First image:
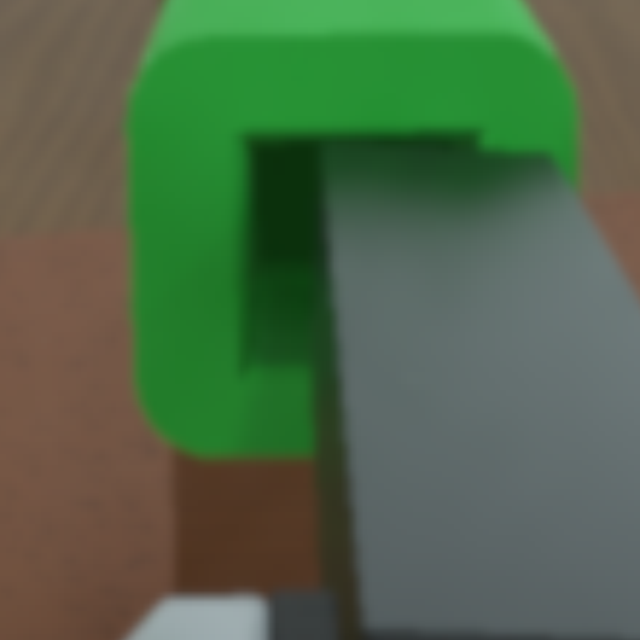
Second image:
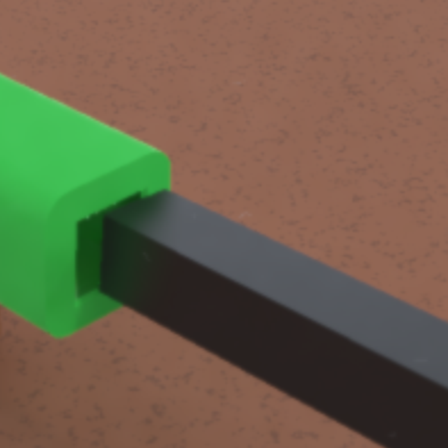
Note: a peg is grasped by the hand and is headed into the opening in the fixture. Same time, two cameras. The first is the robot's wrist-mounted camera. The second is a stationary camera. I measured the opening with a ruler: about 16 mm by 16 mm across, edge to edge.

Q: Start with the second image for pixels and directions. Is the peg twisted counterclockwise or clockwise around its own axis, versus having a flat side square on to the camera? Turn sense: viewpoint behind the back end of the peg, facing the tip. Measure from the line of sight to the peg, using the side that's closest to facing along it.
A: Counterclockwise

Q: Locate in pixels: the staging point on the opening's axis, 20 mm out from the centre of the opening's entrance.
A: (192, 291)

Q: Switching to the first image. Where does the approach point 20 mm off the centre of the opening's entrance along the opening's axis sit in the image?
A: (371, 327)

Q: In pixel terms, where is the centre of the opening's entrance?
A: (363, 256)

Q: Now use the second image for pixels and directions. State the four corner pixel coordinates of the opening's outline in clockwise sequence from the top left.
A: (79, 224), (144, 192), (141, 268), (78, 301)

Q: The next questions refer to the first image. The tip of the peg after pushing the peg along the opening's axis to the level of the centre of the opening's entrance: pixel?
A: (429, 256)

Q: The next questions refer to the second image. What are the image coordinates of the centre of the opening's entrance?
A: (111, 247)

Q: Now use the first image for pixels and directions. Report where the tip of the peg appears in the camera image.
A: (429, 257)

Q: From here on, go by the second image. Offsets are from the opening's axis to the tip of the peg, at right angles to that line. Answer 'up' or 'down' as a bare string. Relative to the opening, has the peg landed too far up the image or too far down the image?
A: up

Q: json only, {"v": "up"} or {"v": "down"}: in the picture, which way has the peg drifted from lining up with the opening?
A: {"v": "up"}

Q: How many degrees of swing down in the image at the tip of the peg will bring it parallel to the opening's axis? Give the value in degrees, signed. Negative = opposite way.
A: -1

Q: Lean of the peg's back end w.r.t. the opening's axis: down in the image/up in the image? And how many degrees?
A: Up, 1°

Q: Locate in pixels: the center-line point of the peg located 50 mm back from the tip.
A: (351, 352)

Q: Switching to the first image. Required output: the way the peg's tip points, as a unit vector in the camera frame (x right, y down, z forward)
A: [-0.01, -0.19, 0.98]

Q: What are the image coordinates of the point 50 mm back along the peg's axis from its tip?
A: (482, 459)

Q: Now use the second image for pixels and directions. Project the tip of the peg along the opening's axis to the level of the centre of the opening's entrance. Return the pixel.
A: (129, 238)

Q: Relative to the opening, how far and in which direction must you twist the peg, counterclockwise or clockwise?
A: Twist it 4° counterclockwise.

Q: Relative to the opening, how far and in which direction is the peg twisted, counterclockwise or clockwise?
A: It's twisted 4° clockwise.

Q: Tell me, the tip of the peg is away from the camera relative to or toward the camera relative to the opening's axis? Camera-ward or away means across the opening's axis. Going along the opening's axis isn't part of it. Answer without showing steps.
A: Away

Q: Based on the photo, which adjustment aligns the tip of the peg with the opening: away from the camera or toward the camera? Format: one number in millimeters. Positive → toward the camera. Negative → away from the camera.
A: +3

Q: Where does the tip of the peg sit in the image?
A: (130, 239)

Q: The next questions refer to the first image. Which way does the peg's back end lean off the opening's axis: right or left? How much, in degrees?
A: 0°
